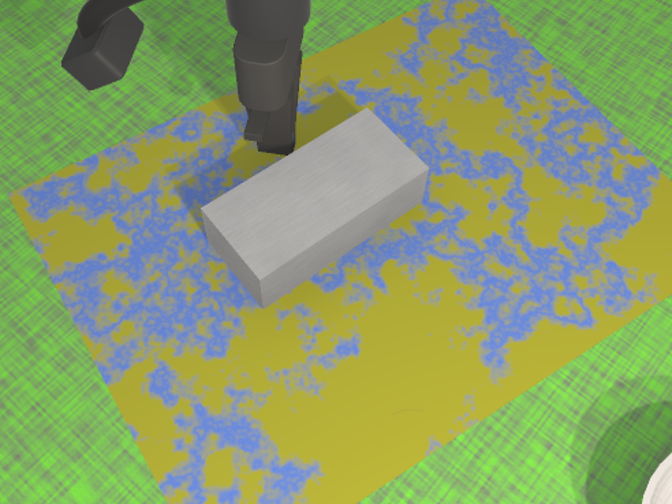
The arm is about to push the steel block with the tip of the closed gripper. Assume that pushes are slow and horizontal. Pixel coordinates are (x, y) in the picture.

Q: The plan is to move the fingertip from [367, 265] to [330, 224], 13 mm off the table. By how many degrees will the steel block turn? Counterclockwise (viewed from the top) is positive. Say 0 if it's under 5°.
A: 0
